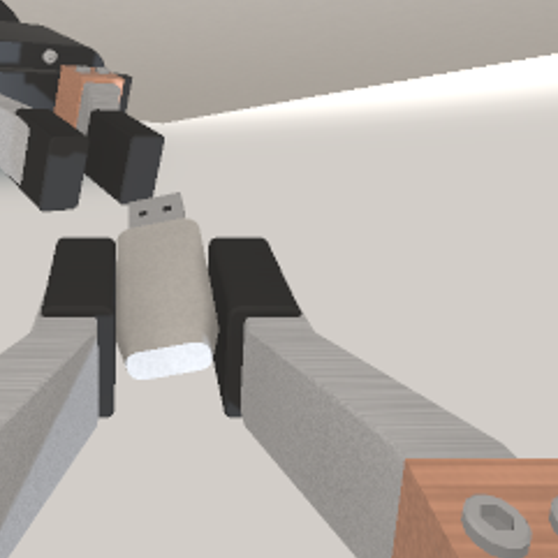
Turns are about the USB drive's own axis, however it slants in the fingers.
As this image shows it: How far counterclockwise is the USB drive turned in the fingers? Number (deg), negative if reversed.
+14
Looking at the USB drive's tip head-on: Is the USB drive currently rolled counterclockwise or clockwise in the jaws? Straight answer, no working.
Clockwise
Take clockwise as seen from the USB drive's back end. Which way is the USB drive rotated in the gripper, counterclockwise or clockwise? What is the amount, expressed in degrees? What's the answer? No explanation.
Counterclockwise, 14°
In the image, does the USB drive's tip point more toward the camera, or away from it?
Away
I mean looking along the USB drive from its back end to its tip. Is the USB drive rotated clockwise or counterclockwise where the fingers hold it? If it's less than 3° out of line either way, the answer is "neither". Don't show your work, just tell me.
Counterclockwise
